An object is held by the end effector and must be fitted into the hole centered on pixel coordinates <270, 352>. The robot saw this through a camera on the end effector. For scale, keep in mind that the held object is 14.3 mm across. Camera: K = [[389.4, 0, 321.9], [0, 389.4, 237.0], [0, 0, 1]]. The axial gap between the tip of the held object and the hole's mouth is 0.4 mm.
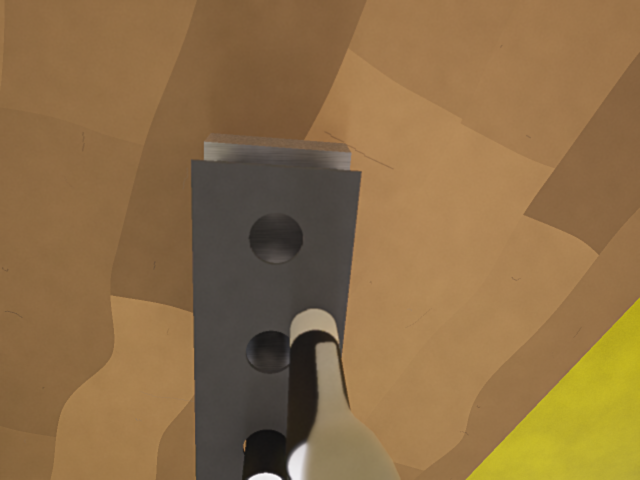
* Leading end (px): (313,328)
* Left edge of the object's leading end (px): (290,329)
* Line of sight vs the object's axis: 31°
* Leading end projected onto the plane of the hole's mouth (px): (313,327)

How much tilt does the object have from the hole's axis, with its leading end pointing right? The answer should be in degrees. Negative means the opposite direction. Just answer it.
+3

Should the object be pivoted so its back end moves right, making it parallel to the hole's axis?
Yes

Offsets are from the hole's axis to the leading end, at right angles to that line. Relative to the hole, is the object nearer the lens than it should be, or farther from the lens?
Nearer

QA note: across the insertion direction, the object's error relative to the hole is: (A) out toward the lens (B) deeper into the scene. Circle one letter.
A
